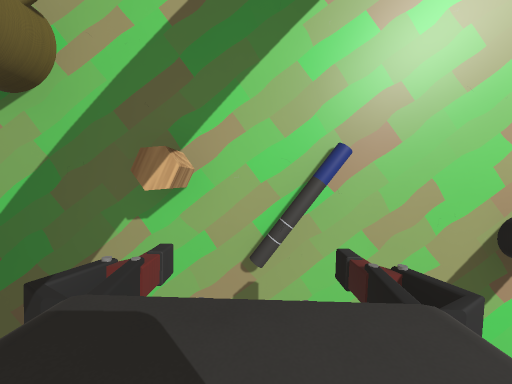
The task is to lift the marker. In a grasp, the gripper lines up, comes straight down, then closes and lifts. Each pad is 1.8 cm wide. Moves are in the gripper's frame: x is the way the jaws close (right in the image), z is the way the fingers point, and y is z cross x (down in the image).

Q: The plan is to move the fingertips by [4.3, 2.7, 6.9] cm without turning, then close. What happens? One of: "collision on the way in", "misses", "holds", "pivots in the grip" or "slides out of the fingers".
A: holds

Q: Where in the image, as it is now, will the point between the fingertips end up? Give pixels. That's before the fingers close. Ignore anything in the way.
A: [297, 264]
